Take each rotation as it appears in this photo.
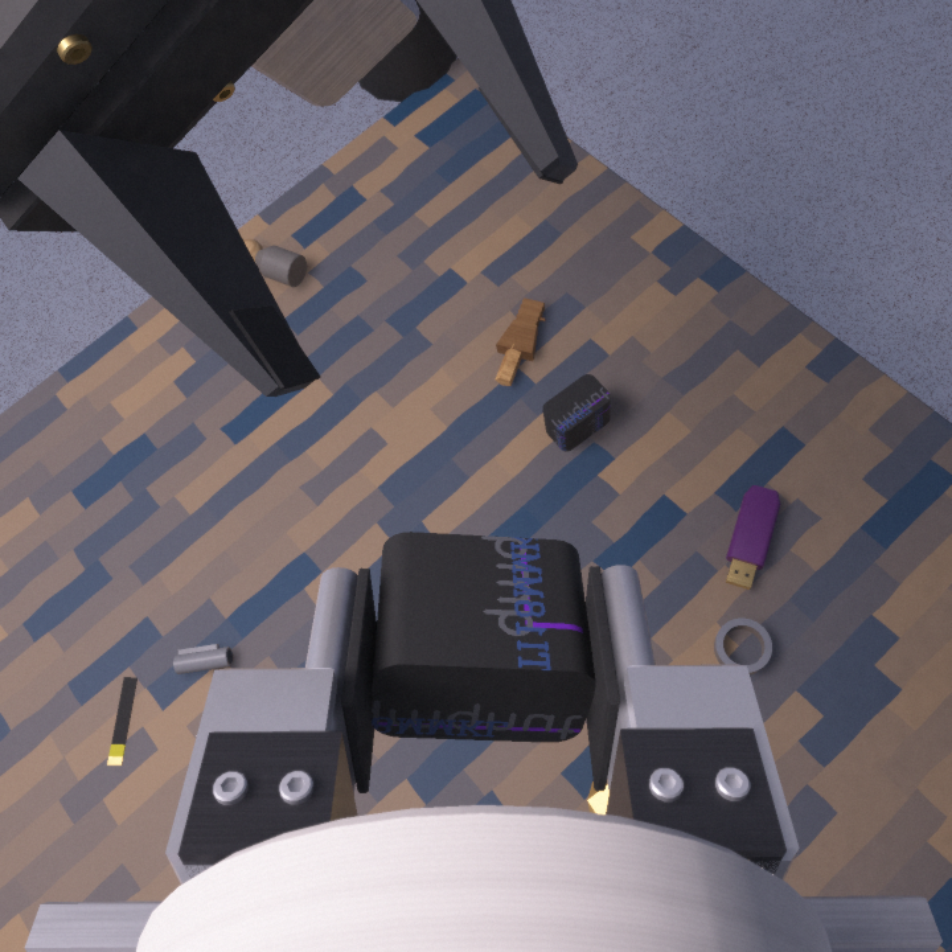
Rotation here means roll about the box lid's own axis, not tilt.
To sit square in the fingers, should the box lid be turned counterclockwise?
Yes
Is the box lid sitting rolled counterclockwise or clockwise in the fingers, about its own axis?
Clockwise
